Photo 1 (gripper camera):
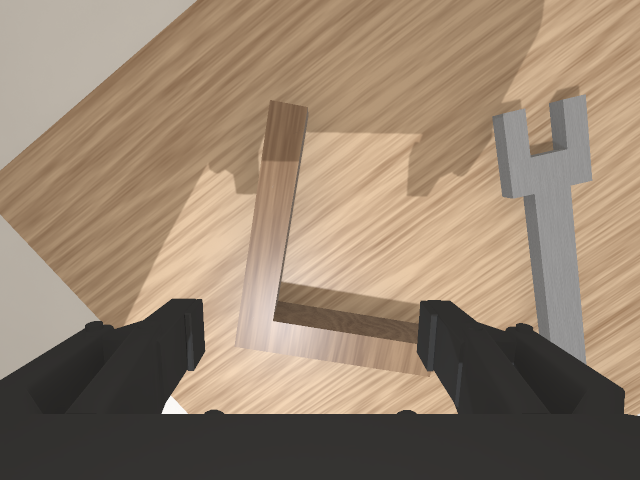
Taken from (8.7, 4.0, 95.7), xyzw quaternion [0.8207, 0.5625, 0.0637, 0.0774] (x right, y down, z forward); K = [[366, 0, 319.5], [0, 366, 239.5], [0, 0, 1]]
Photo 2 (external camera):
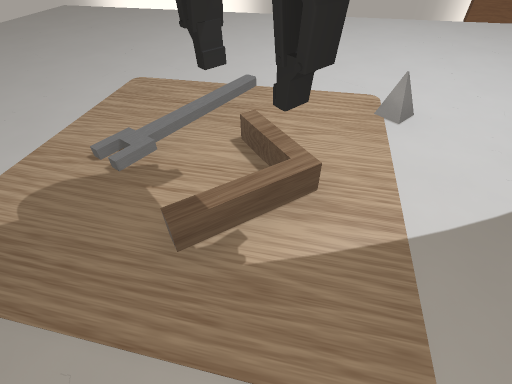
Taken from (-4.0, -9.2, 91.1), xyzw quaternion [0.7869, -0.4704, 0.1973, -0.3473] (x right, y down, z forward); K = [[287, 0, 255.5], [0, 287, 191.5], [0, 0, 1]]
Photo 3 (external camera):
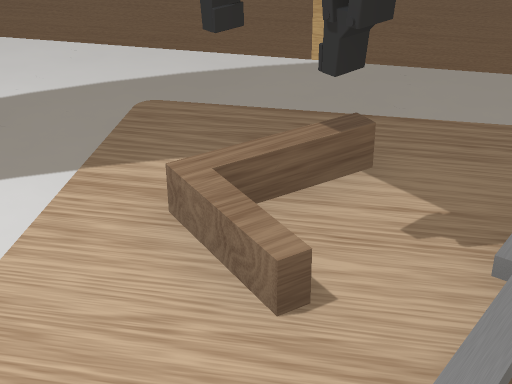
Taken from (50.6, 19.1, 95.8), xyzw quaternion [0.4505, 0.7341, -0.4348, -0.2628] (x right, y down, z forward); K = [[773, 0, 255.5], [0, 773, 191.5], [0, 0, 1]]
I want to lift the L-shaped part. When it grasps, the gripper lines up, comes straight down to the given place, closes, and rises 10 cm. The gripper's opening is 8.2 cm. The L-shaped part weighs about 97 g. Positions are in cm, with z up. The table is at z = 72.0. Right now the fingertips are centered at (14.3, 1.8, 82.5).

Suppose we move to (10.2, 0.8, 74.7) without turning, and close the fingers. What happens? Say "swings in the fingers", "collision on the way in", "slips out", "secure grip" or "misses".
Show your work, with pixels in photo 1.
Open fingertips: (199, 211) and (343, 212)
Their height above the table: 2.7 cm
Way in: clear.
The fingers overlap it by 0.6 cm from their tips.
Width at the pads: 2.3 cm
Once gripped, the pads press on it head-on.
Weight: about 97 g
Center of mass: (305, 275), 4.5 cm horizontally from the middle of where it's gripped
The pads can hold that.
Answer: secure grip

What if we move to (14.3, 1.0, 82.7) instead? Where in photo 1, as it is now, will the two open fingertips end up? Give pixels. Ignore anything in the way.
(184, 334) and (399, 335)

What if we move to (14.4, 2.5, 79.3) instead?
(240, 293) and (414, 295)

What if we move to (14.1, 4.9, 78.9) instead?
(287, 267) and (459, 268)

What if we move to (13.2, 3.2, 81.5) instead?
(233, 278) and (437, 280)
